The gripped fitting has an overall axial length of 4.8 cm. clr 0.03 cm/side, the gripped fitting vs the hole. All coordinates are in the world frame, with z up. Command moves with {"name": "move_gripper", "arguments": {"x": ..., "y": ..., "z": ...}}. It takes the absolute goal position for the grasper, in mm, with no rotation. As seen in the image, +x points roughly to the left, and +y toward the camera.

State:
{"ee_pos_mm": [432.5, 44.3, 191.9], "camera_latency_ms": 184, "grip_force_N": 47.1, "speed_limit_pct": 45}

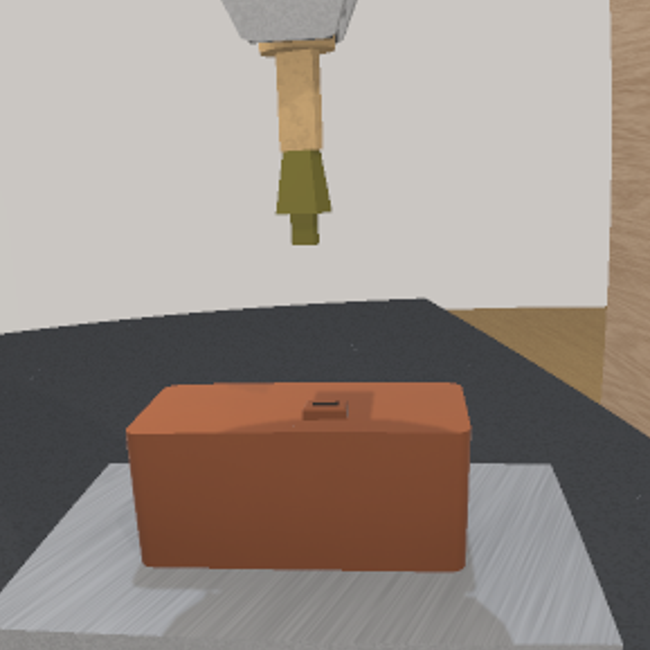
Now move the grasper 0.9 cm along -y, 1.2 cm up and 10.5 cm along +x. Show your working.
Now at [432.5, 44.3, 191.9]
Move by [105.0, -9.0, 12.0]
x: 432.5 + 105.0 = 537.5
y: 44.3 - 9.0 = 35.3
z: 191.9 + 12.0 = 203.9
Answer: {"name": "move_gripper", "arguments": {"x": 537.5, "y": 35.3, "z": 203.9}}
